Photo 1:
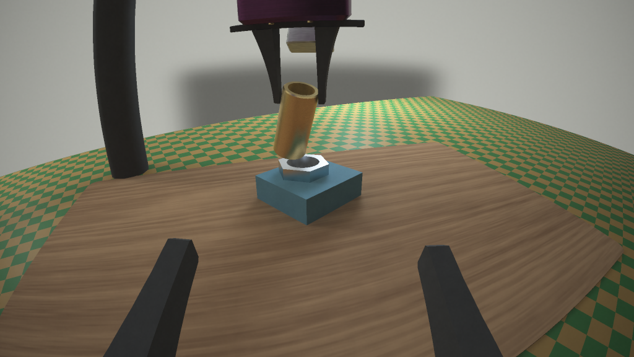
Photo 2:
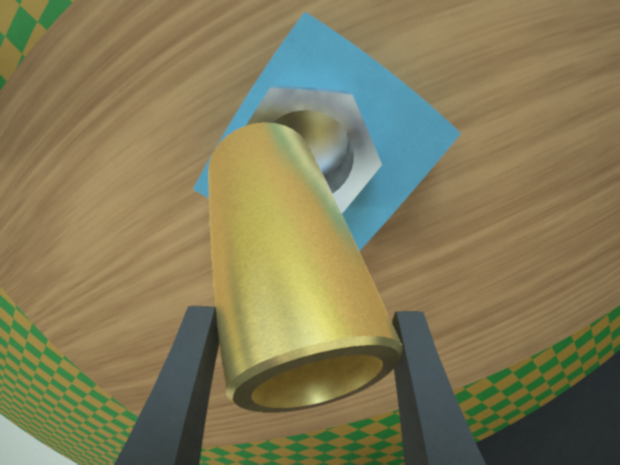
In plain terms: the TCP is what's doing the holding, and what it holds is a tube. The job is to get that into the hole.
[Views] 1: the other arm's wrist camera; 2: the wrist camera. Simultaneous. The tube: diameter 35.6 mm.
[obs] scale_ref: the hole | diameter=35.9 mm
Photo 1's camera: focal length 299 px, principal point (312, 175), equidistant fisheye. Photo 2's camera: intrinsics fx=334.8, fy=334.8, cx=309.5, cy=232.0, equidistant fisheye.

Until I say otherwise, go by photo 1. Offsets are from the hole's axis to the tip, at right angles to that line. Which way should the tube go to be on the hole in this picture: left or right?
right
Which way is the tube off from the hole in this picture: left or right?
left
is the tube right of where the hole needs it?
no
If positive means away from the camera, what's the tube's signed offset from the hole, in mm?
+3.2 mm
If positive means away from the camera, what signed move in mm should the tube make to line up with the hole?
-3.2 mm
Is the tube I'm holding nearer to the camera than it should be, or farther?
It's farther than it should be.
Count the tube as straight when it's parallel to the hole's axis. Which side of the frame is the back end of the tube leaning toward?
Right
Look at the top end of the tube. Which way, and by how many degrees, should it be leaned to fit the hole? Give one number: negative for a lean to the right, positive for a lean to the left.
+11°
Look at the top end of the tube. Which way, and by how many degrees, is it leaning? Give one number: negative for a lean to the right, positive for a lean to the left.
-11°
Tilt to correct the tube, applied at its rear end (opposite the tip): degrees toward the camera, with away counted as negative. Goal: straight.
-19°
